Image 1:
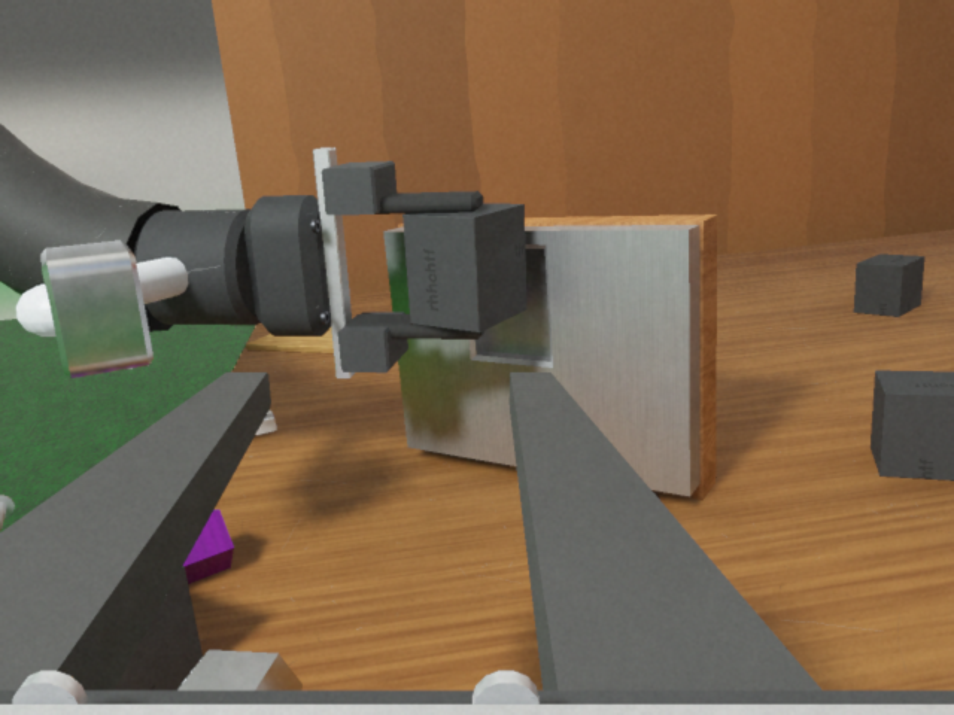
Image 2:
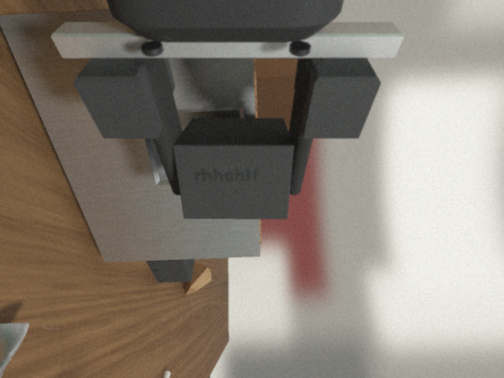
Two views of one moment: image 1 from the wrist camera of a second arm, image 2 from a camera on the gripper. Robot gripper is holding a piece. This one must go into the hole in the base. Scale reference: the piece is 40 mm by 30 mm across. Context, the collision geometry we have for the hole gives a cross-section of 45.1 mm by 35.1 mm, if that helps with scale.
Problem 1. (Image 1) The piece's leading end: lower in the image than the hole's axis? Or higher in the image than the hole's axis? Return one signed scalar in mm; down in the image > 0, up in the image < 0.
-20.2
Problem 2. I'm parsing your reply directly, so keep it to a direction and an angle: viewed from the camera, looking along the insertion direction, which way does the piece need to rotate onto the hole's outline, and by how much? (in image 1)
counterclockwise 3°
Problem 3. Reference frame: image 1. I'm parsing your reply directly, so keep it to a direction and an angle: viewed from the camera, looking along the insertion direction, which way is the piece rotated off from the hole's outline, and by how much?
clockwise 3°
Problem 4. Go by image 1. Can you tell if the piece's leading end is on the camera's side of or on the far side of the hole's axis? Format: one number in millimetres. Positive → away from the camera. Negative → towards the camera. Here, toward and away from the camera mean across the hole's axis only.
-6.1
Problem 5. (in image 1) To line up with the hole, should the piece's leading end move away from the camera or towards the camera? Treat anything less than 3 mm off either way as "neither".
away
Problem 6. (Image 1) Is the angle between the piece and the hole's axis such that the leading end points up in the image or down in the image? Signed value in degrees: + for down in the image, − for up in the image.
0
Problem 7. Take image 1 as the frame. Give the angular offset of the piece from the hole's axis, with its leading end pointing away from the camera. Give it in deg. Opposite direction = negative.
-1
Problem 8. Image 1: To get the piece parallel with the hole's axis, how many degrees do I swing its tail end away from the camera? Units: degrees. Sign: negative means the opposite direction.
-1
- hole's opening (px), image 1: (506, 305)
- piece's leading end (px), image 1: (491, 255)
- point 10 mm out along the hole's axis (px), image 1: (493, 311)
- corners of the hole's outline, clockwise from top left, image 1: (464, 248), (542, 249), (549, 363), (474, 356)
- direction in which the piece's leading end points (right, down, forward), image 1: [0.54, -0.29, 0.79]
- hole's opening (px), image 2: (196, 148)
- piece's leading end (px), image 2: (238, 149)
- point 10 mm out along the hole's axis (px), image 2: (192, 156)
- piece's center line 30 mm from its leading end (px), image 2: (235, 179)
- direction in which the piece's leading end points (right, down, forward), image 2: [0.00, -0.50, 0.86]
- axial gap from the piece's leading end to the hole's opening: 6.5 mm
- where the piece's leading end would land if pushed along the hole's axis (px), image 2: (239, 144)
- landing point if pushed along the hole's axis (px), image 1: (500, 252)
